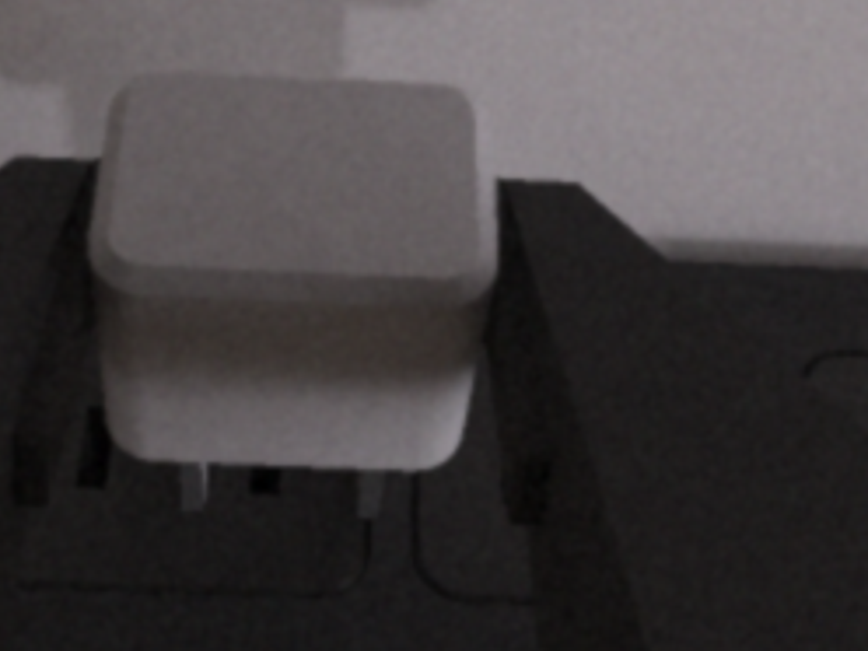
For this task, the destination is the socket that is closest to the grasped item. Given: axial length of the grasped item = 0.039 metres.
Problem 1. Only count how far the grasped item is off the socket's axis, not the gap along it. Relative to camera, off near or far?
Near
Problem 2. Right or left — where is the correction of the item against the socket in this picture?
Left
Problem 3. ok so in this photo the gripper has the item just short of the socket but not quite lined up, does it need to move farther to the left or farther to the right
farther to the left
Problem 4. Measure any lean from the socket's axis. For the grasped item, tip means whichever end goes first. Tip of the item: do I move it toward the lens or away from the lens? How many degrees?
Toward the lens, 7°
